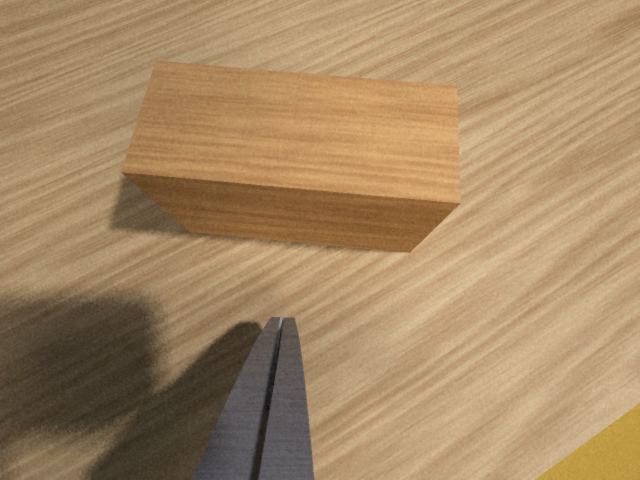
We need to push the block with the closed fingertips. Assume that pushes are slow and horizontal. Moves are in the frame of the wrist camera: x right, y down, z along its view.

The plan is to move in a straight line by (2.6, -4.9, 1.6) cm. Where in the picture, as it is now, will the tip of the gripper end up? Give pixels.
(366, 163)

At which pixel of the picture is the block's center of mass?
(301, 170)

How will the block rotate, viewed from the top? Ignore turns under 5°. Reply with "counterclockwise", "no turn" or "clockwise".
counterclockwise

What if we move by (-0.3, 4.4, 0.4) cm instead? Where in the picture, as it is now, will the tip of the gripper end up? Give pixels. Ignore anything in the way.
(273, 464)

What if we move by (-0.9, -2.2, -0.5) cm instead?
(249, 246)

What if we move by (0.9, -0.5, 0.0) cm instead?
(315, 305)

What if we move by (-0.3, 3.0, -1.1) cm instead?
(267, 449)

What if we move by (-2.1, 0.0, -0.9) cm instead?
(198, 329)

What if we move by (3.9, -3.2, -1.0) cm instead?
(431, 208)
